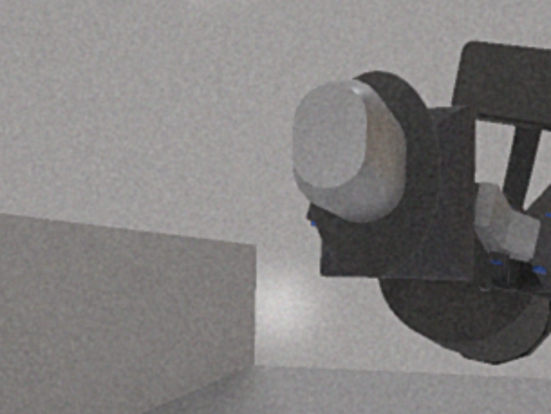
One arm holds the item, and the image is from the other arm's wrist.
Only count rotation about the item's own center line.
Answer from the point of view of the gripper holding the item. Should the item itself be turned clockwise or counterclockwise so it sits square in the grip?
Counterclockwise
